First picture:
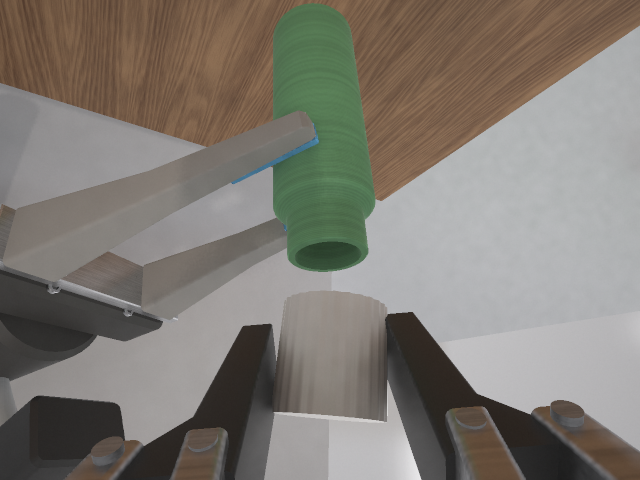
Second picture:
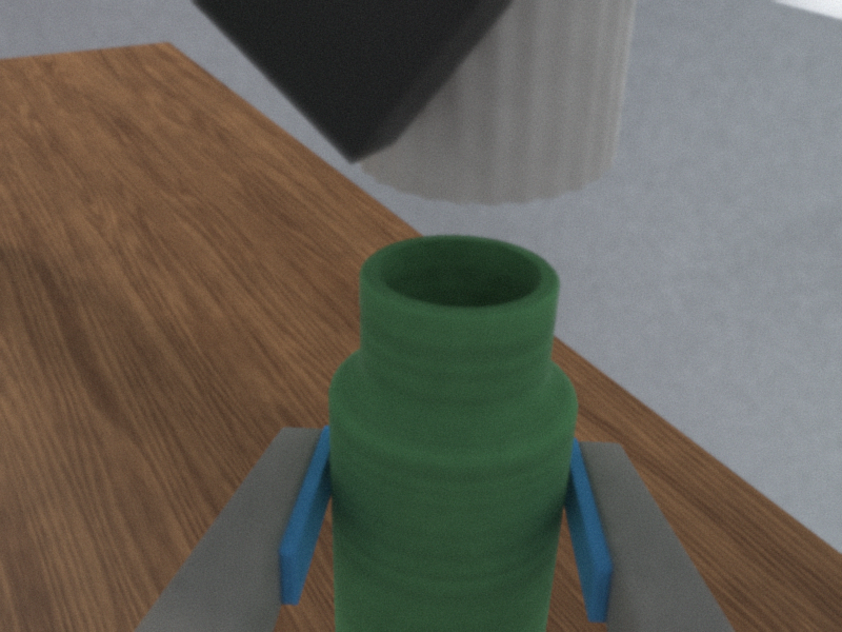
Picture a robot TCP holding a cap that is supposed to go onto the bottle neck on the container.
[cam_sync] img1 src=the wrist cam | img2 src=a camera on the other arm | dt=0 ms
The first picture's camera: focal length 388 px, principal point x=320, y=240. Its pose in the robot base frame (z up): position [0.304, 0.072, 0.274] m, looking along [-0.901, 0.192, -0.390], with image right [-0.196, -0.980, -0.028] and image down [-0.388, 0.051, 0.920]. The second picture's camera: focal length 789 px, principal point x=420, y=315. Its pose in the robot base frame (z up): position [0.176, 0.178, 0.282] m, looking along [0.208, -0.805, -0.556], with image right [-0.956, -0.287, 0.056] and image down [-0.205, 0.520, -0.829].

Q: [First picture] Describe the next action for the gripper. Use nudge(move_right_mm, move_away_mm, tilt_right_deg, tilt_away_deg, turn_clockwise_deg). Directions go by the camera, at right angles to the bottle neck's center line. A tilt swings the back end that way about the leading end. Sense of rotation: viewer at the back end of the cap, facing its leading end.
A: nudge(-1.0, -1.7, 8, -1, 0)
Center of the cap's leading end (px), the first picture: x=335, y=307
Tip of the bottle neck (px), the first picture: x=328, y=256
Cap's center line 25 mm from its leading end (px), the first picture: x=329, y=398
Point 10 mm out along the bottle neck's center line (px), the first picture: x=330, y=287
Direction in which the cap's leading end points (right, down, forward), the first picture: [0.08, -0.89, 0.44]
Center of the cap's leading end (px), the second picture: x=483, y=146
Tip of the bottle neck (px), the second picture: x=459, y=270
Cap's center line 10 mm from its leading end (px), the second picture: x=485, y=60
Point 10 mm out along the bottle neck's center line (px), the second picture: x=464, y=194
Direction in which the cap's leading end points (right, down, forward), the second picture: [0.02, 0.82, 0.57]
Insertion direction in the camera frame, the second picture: [-0.03, 0.89, 0.46]
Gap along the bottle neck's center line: 15.9 mm
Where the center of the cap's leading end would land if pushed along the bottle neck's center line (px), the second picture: x=475, y=270
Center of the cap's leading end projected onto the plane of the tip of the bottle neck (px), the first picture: x=331, y=258

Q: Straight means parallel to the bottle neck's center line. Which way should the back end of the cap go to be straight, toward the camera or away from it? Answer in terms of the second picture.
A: Away from the camera, by 7°.

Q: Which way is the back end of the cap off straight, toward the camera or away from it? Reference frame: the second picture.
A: Toward the camera, by 7°.
